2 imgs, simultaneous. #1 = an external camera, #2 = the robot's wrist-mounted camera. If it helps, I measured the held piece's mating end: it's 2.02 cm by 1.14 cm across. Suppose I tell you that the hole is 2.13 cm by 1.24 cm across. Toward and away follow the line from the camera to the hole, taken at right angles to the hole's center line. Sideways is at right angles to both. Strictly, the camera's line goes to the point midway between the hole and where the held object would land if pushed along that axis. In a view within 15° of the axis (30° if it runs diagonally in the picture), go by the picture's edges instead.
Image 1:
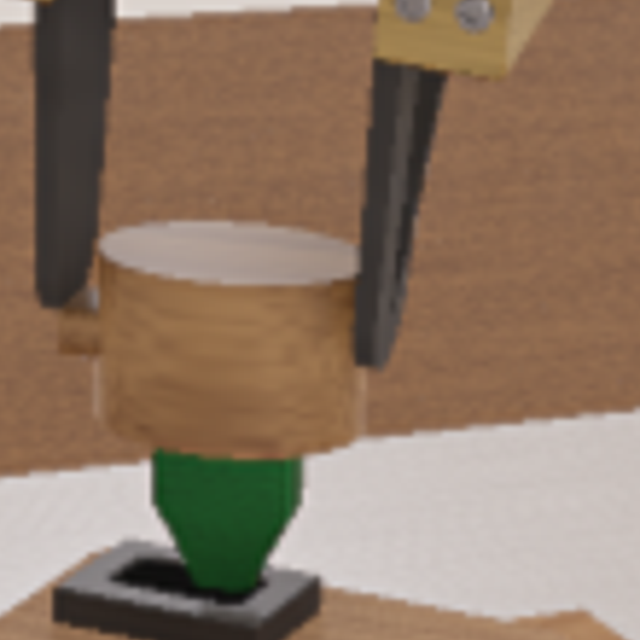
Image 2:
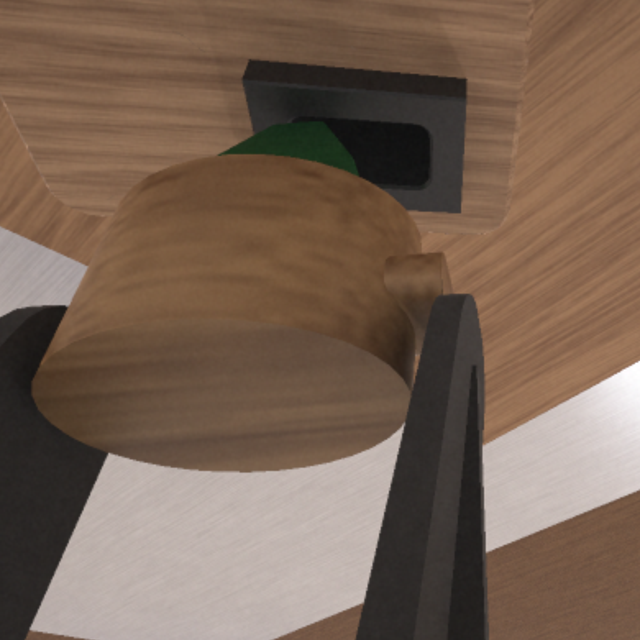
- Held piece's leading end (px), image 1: (226, 583)
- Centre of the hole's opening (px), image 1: (188, 579)
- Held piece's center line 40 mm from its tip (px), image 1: (232, 311)
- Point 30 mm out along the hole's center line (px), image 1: (192, 380)
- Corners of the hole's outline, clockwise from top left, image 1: (104, 580), (142, 553), (272, 579), (236, 606)
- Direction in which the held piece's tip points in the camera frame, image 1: [-0.04, 0.87, 0.50]
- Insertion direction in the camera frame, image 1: [-0.04, 0.87, 0.50]
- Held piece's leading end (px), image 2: (301, 135)
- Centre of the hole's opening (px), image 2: (362, 155)
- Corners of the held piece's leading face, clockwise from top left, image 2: (269, 124), (324, 120), (333, 145), (279, 149)
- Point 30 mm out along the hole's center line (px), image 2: (339, 294)
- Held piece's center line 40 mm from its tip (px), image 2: (247, 345)
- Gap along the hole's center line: 2.7 mm
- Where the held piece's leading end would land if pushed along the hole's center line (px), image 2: (304, 125)
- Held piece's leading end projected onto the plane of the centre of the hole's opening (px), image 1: (225, 600)
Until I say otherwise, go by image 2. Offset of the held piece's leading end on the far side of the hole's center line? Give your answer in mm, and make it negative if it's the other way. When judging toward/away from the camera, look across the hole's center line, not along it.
-2.7
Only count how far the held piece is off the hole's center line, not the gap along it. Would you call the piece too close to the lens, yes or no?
Yes
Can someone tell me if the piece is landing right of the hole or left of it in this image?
It's landing left of it.
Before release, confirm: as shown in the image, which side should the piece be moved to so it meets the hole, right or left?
Right
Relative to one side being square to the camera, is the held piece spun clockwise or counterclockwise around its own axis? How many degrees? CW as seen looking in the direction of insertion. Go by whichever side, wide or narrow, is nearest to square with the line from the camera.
Counterclockwise, 28.3 deg
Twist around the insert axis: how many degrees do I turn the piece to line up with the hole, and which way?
10.2°, clockwise
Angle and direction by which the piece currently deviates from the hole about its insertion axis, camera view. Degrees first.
10.2° counterclockwise
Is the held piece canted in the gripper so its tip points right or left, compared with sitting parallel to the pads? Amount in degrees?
Left, 4.3 deg
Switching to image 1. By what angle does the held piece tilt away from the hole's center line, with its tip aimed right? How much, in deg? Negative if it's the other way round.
0.0
